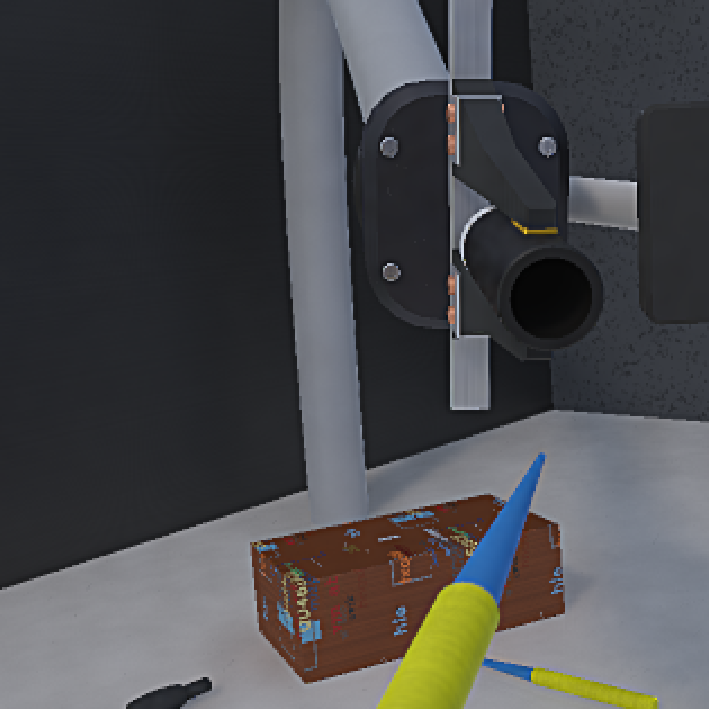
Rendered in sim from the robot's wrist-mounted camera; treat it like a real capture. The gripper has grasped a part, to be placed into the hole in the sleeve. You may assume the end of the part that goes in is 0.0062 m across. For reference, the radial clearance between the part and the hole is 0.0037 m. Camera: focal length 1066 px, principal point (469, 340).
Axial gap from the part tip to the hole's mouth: 11.5 mm
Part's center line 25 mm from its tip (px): (511, 519)
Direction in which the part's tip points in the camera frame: [0.23, -0.24, 0.94]
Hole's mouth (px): (551, 298)
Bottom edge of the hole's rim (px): (550, 339)
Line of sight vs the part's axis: 22°
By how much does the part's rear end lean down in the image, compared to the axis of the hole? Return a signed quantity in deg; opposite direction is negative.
1
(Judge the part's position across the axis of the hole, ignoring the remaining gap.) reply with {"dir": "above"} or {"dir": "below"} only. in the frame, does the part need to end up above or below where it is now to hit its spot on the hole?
{"dir": "above"}
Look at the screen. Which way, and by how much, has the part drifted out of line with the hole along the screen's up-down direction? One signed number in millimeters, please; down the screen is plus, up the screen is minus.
+23.1 mm
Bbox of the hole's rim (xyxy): [510, 257, 592, 339]
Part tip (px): (541, 456)
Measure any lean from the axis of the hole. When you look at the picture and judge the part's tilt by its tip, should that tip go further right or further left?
The tip should go further left.
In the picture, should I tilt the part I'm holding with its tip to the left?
Yes
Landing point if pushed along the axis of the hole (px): (529, 433)
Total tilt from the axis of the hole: 20°
